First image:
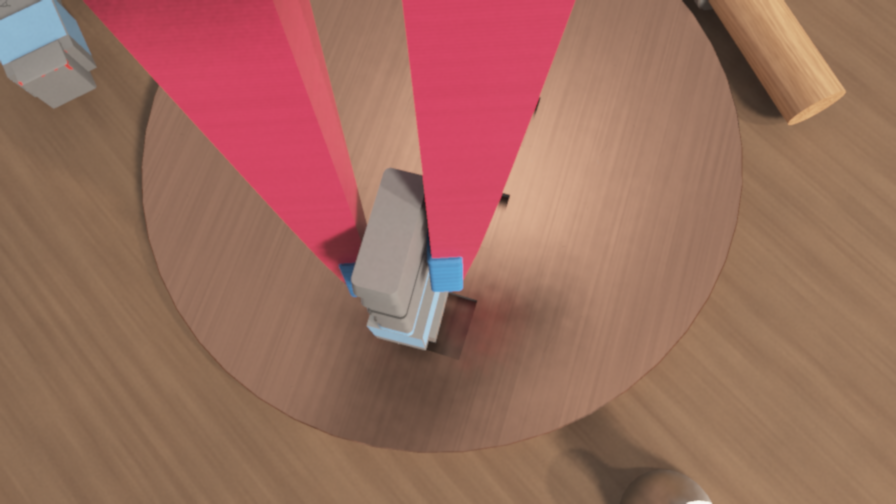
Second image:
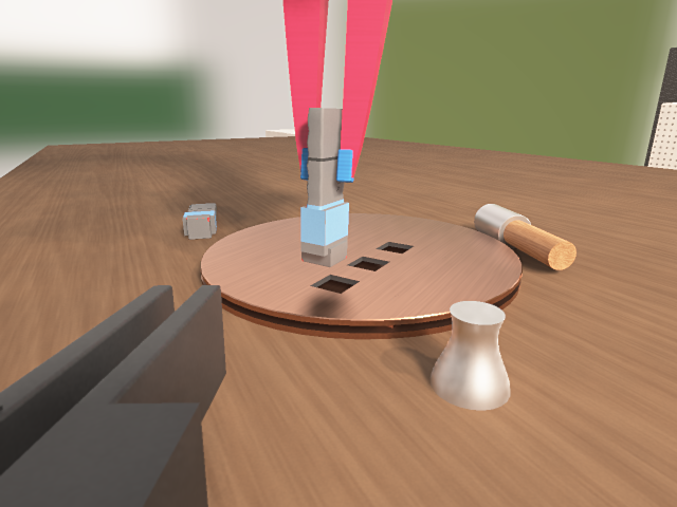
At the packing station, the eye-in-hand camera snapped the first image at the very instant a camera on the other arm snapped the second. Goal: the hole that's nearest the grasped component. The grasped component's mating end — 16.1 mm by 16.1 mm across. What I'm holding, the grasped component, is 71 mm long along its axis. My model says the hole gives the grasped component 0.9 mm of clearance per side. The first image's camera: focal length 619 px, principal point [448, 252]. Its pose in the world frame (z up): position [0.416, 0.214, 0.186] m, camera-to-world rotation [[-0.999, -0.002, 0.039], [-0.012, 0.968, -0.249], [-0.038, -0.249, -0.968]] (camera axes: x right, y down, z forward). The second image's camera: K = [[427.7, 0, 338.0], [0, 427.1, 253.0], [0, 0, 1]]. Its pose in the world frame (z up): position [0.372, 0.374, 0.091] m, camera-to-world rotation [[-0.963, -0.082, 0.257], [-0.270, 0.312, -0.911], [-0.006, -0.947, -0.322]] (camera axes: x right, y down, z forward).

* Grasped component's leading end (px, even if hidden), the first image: [414, 306]
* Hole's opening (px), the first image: [438, 320]
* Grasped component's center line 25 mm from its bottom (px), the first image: [408, 287]
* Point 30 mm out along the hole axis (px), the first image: [431, 302]
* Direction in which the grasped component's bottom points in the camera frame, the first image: [0.00, 0.26, 0.97]
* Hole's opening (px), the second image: [335, 283]
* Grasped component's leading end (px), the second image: [324, 259]
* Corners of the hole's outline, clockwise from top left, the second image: [309, 285], [330, 274], [360, 281], [340, 293]
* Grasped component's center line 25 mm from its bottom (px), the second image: [325, 210]
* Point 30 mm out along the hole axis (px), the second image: [334, 224]
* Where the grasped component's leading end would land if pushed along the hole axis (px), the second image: [324, 280]
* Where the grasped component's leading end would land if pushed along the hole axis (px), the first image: [417, 312]
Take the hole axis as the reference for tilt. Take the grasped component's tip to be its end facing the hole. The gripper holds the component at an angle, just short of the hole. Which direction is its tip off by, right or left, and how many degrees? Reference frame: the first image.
Left, 2.0 degrees
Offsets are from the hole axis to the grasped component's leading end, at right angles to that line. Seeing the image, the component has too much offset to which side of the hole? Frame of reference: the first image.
The left
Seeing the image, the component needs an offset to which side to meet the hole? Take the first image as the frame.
The right
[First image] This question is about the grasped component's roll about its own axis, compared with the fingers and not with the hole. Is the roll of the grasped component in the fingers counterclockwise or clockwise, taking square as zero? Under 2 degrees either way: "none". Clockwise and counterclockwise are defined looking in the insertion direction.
Clockwise
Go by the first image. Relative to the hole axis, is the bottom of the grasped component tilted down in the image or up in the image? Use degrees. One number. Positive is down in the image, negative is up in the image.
0.7
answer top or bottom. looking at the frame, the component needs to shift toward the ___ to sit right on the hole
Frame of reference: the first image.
bottom
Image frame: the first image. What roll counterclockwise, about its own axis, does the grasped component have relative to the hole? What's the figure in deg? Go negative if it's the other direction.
3.4
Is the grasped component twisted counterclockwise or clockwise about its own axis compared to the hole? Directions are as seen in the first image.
Counterclockwise
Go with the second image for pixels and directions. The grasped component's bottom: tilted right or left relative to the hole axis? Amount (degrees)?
2.2 degrees left
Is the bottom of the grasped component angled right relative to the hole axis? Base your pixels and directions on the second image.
No
